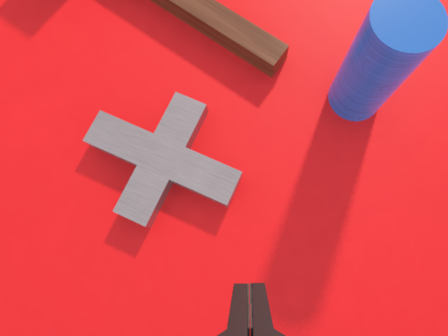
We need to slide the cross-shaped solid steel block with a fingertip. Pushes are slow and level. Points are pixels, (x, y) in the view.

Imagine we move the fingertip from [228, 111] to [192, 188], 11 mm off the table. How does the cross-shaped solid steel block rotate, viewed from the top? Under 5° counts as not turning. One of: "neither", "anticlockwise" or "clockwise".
clockwise
